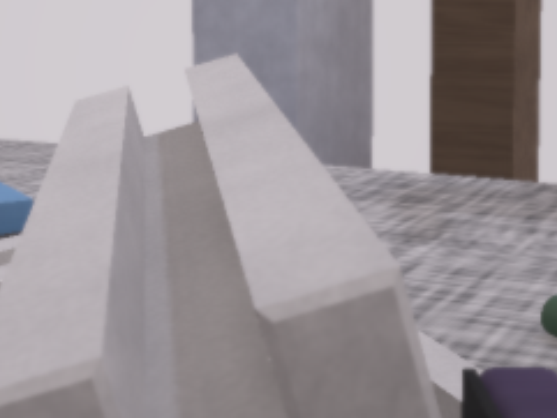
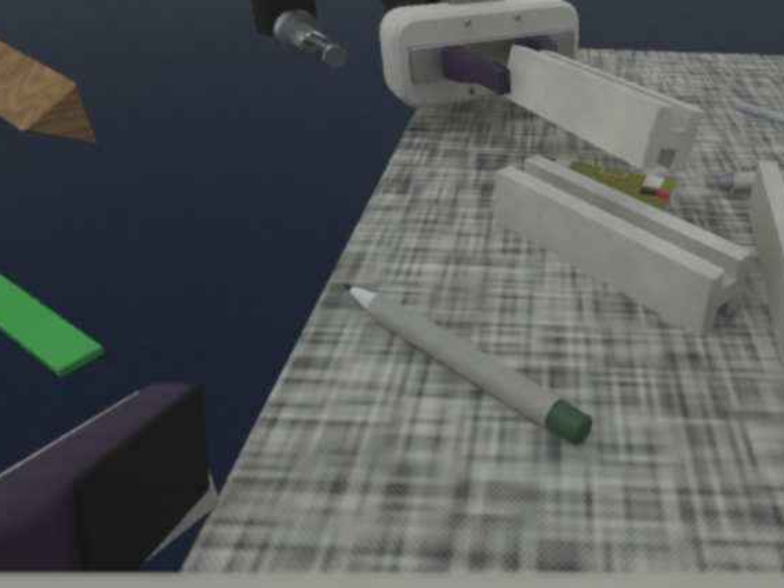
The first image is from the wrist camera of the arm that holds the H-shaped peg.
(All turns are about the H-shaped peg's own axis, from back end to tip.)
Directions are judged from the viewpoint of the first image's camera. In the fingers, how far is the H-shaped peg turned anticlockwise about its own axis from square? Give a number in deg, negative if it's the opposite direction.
16

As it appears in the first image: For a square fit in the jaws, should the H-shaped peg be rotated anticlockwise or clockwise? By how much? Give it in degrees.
Clockwise, 16°

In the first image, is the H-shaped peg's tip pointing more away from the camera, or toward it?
Away

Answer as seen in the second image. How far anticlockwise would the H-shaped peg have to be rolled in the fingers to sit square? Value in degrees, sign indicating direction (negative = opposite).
16
